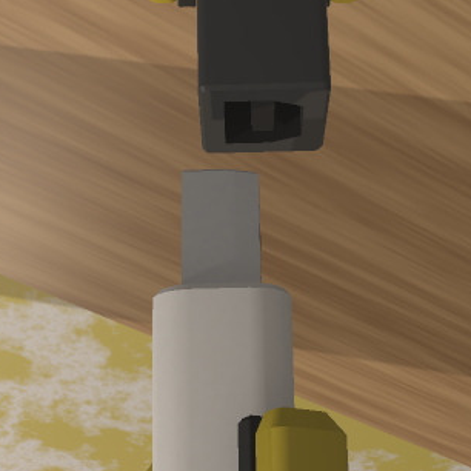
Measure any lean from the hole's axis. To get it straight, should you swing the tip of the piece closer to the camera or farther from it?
farther
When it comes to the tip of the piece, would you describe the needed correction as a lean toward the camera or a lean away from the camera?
Away
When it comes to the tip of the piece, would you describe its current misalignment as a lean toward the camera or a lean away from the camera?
Toward
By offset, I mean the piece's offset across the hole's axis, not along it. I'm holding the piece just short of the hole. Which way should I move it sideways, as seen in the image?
Right.
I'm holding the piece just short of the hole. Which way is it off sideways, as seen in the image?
Left.
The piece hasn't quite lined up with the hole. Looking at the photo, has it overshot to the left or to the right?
It has overshot to the left.
